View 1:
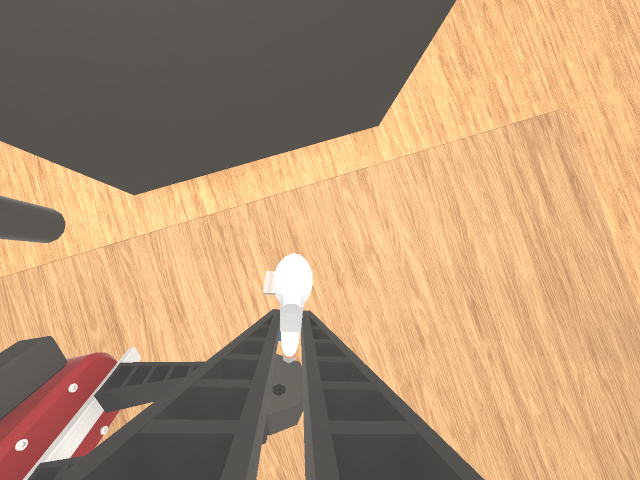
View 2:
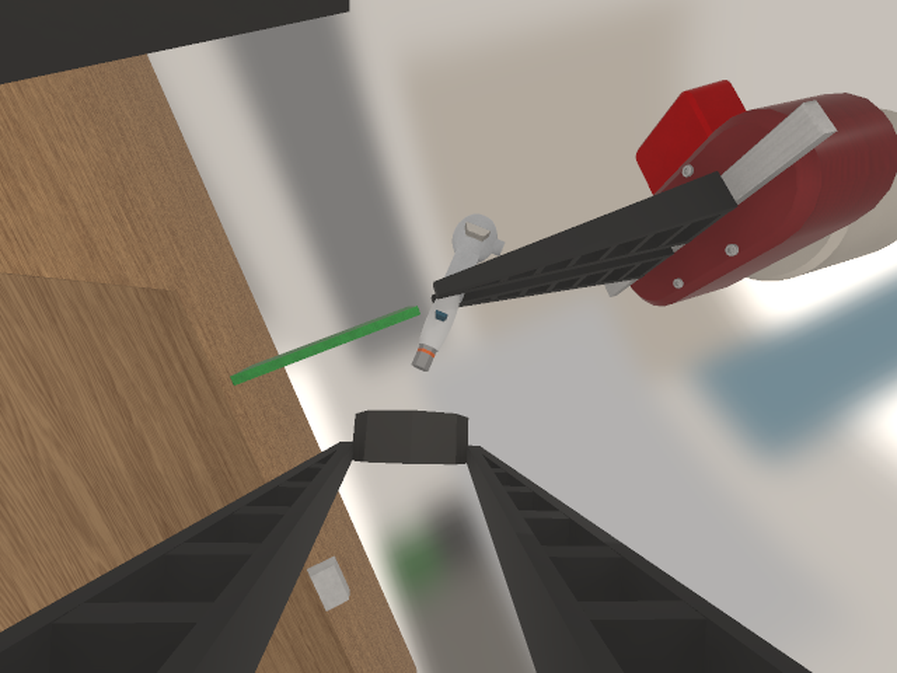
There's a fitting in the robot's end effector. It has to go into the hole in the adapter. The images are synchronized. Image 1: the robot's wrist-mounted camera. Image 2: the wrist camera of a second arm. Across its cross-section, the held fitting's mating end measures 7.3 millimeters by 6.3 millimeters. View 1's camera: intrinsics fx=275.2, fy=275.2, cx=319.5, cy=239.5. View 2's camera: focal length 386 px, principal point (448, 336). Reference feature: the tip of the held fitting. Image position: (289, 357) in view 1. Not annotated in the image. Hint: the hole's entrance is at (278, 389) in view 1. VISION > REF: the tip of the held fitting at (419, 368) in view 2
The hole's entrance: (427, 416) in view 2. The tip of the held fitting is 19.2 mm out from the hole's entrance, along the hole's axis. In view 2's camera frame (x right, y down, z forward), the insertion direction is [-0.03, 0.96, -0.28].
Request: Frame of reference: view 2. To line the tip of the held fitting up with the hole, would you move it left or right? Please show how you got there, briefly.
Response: Tip at (419, 368), hole at (427, 416)
Gap along the axis ≈ 19.2 mm
Pushed straight in, it lands at (417, 417)
Its miss has a component of 10.7 px left
Scale that way ≈ 2.66 px/mm
Offset = 10.7 / 2.66 = 4.0 mm
Final answer: right
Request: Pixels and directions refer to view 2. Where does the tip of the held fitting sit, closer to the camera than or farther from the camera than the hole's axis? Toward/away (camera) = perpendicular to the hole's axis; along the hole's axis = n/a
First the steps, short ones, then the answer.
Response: View 2: tip at (419, 368), hole at (427, 416)
View 1: tip at (289, 357), hole at (278, 389)
Let g be the gap along the axis, d the offset away from view 2's camera, and s the offset to the right in view 2
s ≈ -4.0 mm
In view 2 it looks 18.8 mm out along the axis: 1.0 g - 0.08 d = 18.8
In view 1 it looks 4.6 mm across the axis (right is positive): 1.0 d - 0.06 s = 4.6
Solving: g = 19.1 mm, d = 4.4 mm
Final answer: farther
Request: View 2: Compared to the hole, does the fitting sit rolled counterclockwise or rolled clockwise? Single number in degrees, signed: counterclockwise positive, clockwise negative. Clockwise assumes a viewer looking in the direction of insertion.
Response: 0
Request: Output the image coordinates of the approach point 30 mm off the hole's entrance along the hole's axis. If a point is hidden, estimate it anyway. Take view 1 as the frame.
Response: (281, 346)
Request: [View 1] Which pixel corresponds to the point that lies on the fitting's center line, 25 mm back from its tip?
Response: (290, 332)
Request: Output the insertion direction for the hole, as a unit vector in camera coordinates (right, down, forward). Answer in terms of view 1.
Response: [-0.09, 0.93, 0.36]
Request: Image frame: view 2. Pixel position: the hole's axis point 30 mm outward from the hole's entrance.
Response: (431, 339)
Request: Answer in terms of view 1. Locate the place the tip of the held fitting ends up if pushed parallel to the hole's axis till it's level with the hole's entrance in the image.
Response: (287, 383)
